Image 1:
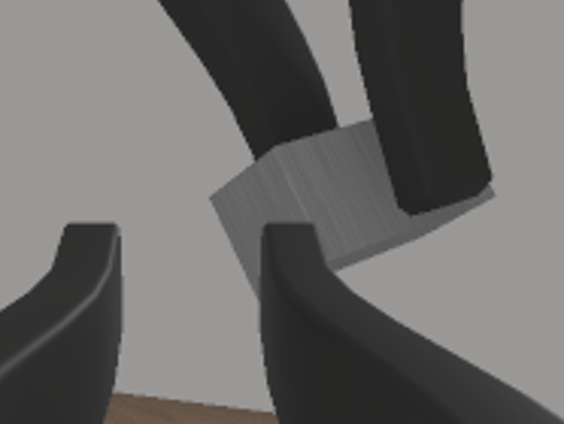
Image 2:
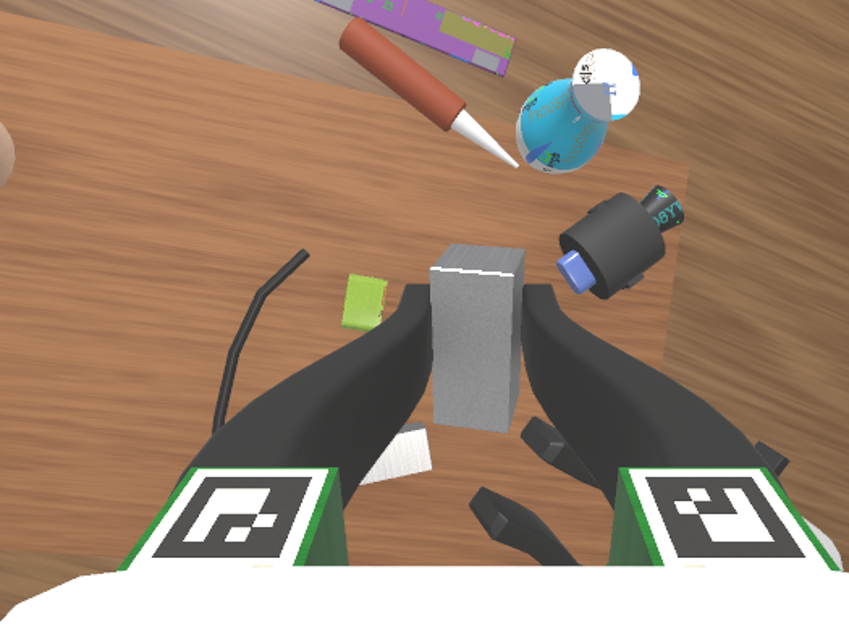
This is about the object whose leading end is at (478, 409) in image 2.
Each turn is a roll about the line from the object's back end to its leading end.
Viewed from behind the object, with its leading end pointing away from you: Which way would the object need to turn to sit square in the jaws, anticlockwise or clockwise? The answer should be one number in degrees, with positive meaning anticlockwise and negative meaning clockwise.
12
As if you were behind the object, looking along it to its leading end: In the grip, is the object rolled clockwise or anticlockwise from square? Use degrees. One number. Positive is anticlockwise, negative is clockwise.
-12
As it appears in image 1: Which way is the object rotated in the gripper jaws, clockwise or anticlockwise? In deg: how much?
anticlockwise, 12°
